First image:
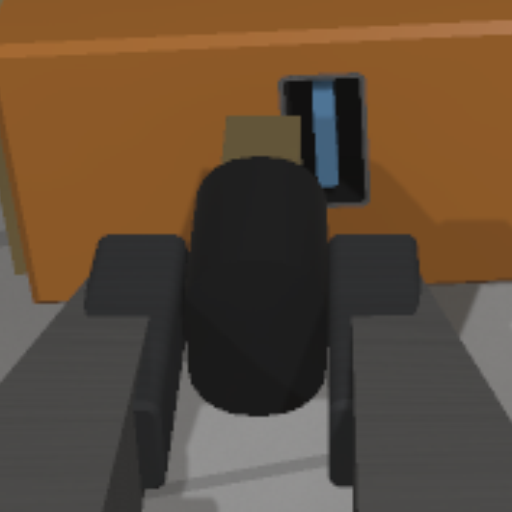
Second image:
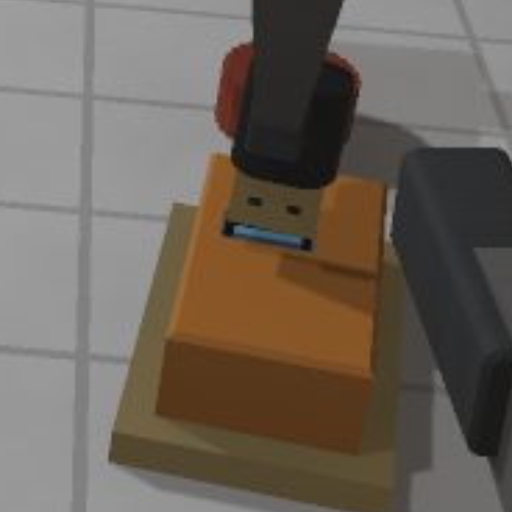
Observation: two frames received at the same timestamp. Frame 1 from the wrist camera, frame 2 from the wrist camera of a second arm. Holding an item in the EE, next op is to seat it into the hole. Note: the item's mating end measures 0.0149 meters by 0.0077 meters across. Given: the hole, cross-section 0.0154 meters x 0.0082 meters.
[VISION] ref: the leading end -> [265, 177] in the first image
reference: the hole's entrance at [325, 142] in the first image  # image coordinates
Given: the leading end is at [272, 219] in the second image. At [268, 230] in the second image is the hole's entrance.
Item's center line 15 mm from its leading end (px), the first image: [261, 256]
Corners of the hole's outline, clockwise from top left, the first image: [283, 81], [359, 77], [365, 201], [292, 205]
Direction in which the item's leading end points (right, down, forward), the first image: [-0.03, -0.54, 0.84]
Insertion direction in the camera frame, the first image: [-0.02, -0.53, 0.85]
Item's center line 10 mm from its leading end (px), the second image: [282, 169]
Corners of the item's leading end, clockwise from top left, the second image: [233, 198], [318, 217], [312, 240], [226, 221]
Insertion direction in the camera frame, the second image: [-0.08, 0.86, 0.51]
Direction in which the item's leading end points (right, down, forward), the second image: [-0.09, 0.86, 0.51]
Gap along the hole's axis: 6 mm
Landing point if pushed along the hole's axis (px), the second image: [266, 250]
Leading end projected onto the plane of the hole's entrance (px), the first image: [267, 147]
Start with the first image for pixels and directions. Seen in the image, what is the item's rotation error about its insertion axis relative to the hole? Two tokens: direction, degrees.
clockwise 3
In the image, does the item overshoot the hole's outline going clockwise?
Yes.
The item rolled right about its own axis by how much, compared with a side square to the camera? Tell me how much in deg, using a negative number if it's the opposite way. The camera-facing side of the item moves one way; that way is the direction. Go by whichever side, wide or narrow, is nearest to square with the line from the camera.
-4
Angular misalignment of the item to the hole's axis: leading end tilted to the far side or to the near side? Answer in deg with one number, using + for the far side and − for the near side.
-1
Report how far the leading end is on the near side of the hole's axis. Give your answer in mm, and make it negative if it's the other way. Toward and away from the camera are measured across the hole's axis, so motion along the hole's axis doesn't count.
-1
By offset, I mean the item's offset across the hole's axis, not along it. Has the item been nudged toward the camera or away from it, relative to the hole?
Away from it
